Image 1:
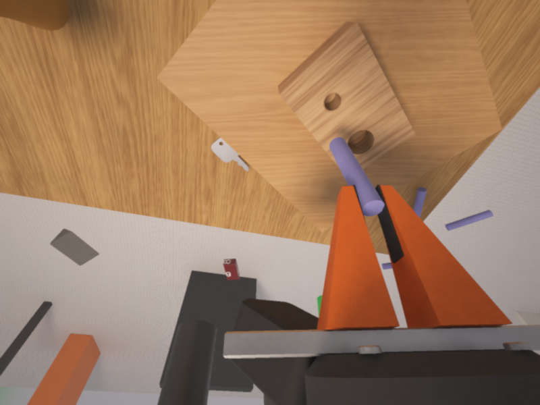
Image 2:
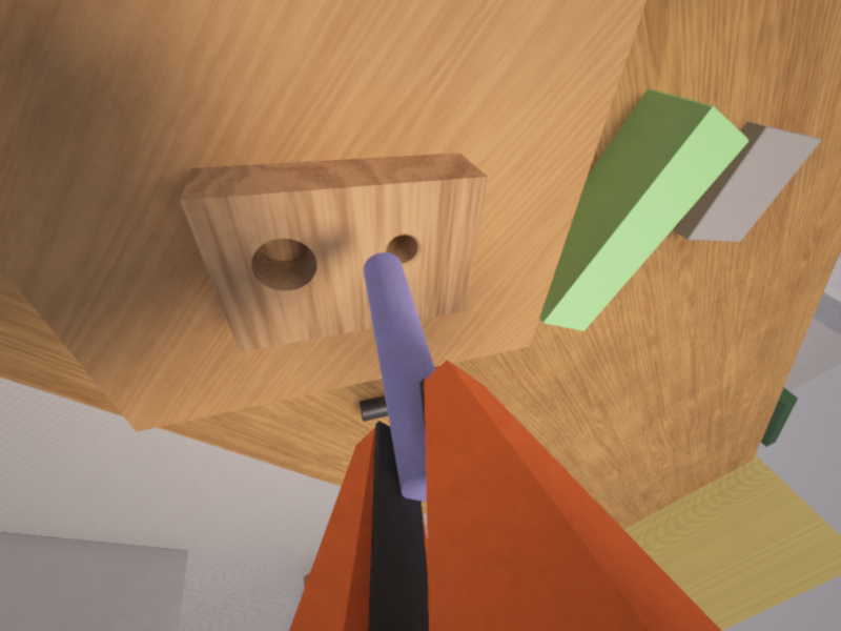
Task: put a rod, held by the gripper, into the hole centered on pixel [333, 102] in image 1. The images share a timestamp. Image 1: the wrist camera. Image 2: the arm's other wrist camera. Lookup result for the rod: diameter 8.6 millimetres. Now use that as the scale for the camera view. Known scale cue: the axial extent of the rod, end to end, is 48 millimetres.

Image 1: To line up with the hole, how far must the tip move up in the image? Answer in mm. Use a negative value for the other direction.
15

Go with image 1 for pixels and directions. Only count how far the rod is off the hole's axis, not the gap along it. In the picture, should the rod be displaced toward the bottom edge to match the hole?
No

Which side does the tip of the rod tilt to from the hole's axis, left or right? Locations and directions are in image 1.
Left

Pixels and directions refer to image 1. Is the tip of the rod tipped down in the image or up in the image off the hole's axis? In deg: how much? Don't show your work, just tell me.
5° up

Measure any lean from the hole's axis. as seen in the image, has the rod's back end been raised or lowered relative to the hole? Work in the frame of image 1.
it's been lowered.
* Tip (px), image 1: (337, 144)
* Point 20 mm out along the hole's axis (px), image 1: (342, 114)
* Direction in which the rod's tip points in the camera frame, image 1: [-0.08, -0.68, 0.73]
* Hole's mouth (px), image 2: (402, 251)
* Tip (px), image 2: (382, 269)
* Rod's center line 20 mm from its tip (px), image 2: (397, 330)
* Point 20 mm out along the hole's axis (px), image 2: (424, 291)
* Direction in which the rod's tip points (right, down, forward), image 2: [-0.21, -0.64, 0.74]
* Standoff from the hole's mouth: 23 mm
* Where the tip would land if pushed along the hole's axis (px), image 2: (362, 222)
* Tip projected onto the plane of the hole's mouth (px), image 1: (328, 128)

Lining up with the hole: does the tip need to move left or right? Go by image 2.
Right

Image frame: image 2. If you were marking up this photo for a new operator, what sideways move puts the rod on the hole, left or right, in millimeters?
Right, 6 mm
